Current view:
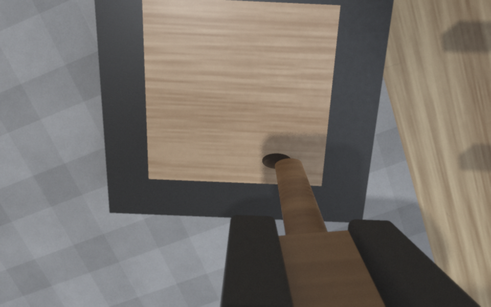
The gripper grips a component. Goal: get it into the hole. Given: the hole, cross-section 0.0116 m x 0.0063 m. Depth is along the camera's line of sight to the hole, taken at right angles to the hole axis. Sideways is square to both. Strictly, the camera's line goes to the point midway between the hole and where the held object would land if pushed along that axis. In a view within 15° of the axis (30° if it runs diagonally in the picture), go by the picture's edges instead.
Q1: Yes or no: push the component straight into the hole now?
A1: No. Tilt the component's rear end 3° right and 4° towards the camera, pivoting on its tip. Turn it 9° clockwise, as seen from its rear end. Shift the component 3.6 mm left and 1.6 mm towards the camera. Then guide it straight in.
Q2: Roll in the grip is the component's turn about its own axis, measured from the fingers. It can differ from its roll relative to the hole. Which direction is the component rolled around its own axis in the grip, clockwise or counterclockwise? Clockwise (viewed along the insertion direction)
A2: Counterclockwise
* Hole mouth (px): [277, 161]
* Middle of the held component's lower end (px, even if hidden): [288, 163]
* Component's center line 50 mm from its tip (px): [308, 241]
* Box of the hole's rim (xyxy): [262, 153, 291, 168]
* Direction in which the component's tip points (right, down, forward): [0.02, -0.33, 0.95]
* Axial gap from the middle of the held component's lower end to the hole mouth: 2.8 mm
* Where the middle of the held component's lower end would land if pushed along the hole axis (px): [287, 161]
